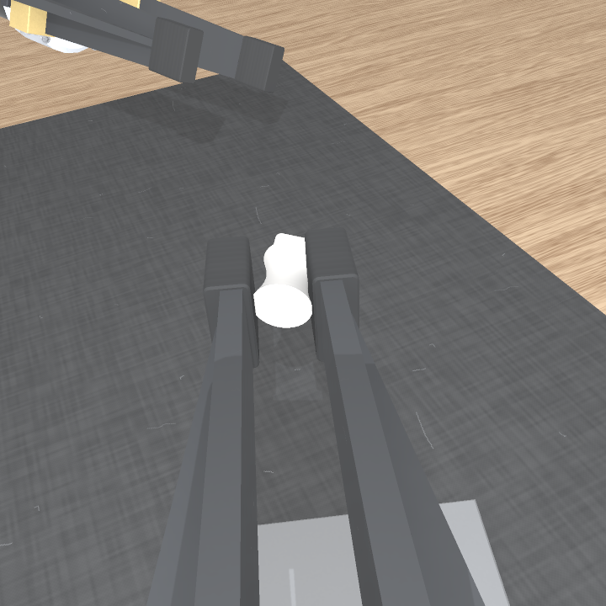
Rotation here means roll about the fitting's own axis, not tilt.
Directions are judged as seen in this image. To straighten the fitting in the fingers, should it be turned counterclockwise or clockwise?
Counterclockwise
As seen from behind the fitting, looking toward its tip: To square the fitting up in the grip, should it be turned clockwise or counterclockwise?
Counterclockwise
